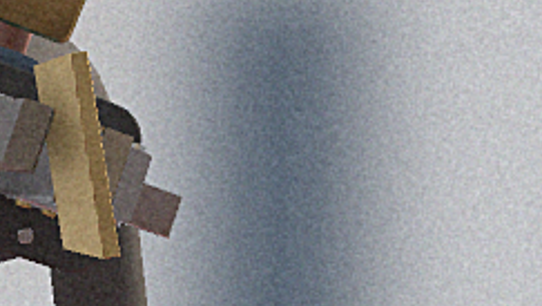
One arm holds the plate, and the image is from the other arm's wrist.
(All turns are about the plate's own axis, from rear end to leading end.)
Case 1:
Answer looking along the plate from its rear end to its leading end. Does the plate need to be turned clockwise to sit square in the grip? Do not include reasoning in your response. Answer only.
No
